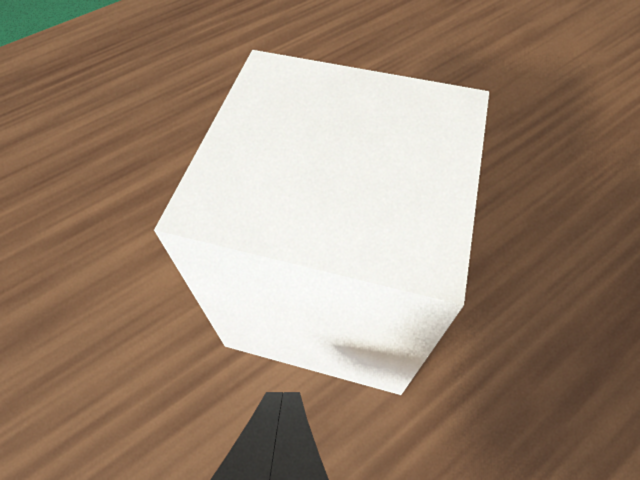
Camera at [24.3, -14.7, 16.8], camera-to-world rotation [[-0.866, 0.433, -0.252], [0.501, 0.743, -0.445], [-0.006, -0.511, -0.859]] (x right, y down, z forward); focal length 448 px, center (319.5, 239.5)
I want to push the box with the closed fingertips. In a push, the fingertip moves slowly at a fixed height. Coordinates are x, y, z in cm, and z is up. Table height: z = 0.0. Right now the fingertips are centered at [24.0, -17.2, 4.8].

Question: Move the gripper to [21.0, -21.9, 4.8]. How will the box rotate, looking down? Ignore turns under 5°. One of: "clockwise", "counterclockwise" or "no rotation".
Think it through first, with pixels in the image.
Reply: The push goes from [283, 398] to [298, 217].
In the image, it goes mostly up.
The center of mass is at [334, 240]. Projected to the push's height, it's at [335, 230].
The push's line passes left of the center of mass.
Pushing up, left of the center of mass, turns it clockwise.
Answer: clockwise
